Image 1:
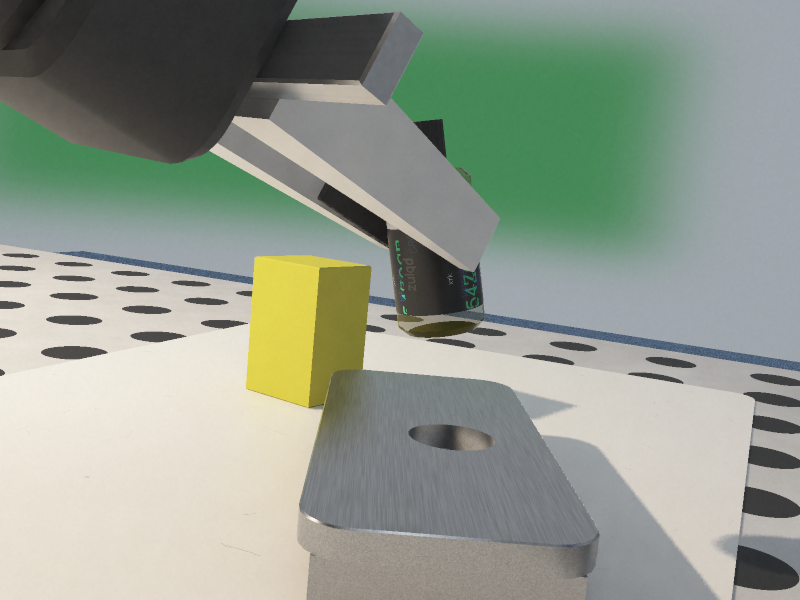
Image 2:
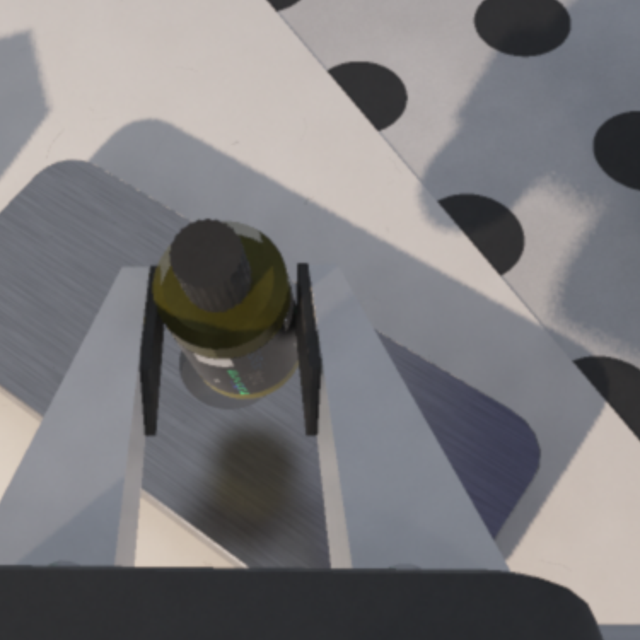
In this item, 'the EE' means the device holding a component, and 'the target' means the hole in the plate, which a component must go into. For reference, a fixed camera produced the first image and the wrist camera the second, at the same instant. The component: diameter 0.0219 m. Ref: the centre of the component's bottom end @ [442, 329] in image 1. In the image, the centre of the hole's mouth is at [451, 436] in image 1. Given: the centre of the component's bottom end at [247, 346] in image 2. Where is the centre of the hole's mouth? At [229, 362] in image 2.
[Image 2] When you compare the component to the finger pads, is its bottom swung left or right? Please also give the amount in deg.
8 degrees right
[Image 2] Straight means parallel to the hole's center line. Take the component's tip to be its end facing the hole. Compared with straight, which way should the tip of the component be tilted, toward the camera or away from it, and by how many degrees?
Toward the camera, 10°
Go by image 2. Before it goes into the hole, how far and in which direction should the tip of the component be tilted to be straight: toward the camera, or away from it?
10° toward the camera
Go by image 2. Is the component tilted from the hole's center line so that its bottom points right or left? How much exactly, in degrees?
6 degrees right
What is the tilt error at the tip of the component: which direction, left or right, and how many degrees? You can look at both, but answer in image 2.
Right, 6°
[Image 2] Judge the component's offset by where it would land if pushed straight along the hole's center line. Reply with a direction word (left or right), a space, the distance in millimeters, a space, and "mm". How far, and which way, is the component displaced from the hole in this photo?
right 4.1 mm
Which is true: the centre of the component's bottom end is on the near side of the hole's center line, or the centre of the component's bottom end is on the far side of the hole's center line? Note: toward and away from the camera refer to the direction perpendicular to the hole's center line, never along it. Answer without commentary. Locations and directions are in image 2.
Near side
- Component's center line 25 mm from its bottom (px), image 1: [431, 230]
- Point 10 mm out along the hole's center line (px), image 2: [227, 342]
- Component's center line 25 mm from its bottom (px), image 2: [230, 307]
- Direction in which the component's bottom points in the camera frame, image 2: [0.22, 0.30, 0.93]
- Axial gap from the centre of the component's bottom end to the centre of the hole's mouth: 30.9 mm
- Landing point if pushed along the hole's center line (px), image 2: [252, 408]
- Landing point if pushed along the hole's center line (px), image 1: [430, 447]
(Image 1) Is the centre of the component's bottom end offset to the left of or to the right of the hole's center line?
Left
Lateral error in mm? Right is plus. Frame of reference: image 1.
-5.2 mm
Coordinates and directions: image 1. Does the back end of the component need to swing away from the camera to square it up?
Yes
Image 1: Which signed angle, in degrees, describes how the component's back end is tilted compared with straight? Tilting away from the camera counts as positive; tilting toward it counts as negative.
-3°
